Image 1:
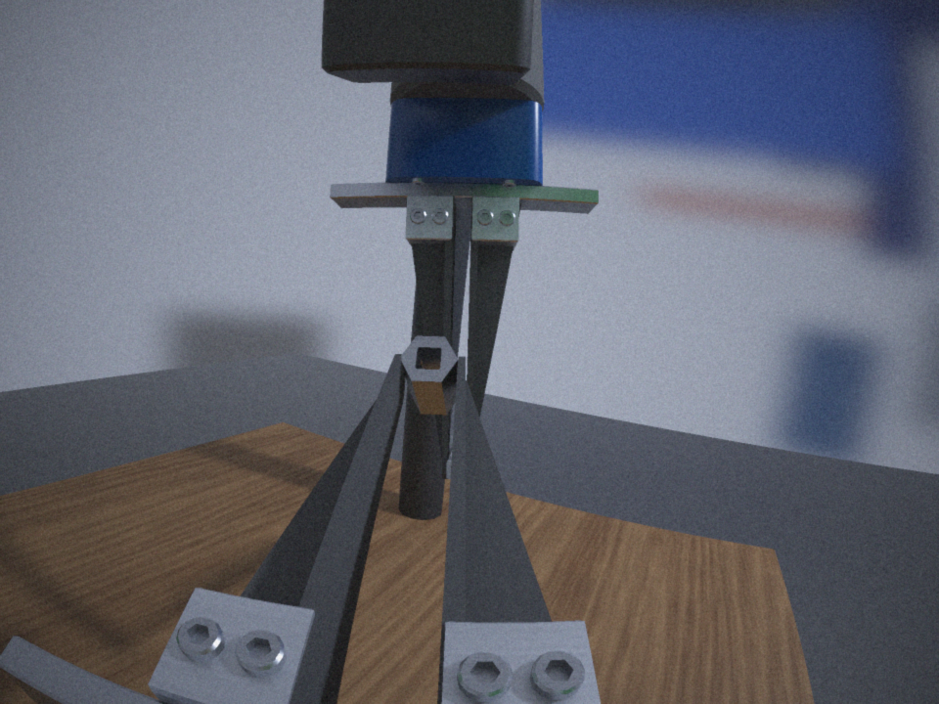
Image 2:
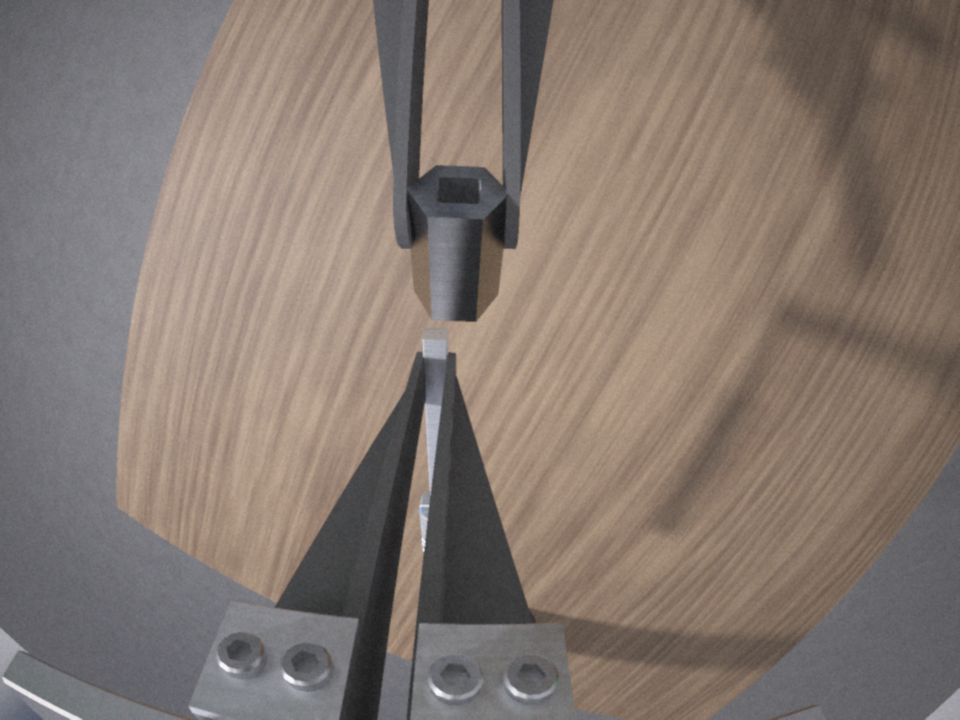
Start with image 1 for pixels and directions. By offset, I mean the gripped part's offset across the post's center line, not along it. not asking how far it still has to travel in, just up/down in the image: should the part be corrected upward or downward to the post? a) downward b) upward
a
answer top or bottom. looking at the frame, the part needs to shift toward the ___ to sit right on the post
bottom
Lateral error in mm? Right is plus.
-5.4 mm
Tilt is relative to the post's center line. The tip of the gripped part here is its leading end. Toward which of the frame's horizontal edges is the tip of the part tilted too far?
Toward the bottom edge
